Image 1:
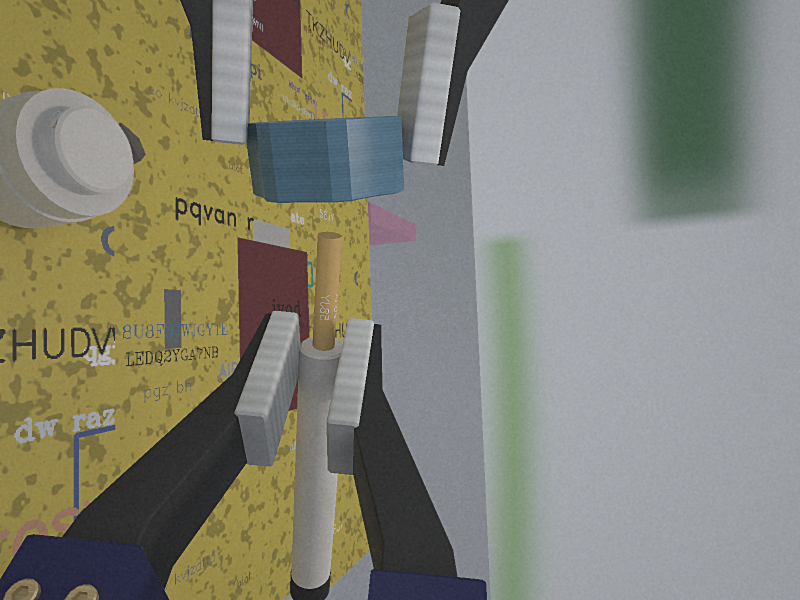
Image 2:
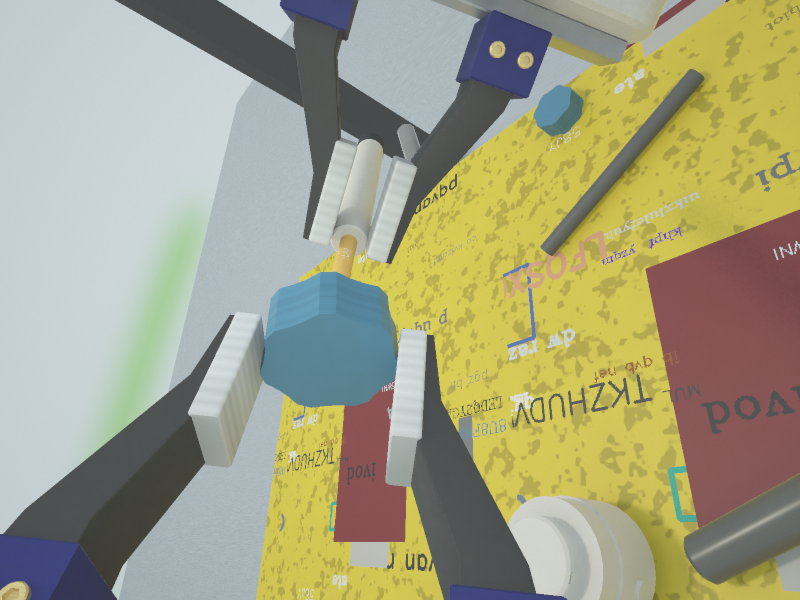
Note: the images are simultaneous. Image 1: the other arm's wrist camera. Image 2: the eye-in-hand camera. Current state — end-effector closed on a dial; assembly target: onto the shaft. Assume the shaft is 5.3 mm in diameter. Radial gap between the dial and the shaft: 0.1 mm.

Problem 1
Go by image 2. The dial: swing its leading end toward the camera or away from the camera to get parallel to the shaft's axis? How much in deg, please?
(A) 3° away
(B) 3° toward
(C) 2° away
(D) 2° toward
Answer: A
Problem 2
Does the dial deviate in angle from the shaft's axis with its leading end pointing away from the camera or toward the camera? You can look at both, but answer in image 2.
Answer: Toward
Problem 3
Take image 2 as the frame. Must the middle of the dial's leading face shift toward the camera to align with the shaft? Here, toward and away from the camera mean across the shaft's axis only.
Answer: Yes
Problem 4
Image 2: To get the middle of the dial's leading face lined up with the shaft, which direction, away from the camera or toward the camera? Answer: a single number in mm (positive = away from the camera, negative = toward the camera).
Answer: -2
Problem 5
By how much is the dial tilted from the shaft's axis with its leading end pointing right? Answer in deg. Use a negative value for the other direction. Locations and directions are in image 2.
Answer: -8
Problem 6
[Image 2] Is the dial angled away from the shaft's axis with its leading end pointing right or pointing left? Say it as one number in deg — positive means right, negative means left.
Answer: -8
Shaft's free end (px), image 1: x=329, y=235
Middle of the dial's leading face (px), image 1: x=331, y=190
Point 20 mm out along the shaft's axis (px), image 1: x=335, y=142
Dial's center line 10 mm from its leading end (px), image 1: x=327, y=142
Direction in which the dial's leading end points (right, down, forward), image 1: [0.04, 0.94, 0.34]
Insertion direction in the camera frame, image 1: [-0.10, 0.92, 0.38]
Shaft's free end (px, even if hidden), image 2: x=336, y=294
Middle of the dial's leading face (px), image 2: x=331, y=321
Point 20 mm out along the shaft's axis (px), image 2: x=324, y=343
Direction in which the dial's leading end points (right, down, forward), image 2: [-0.08, -0.66, 0.75]
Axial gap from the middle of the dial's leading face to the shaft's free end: 10 mm
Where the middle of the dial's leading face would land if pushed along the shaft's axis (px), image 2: x=336, y=299
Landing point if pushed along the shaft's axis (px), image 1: x=329, y=232
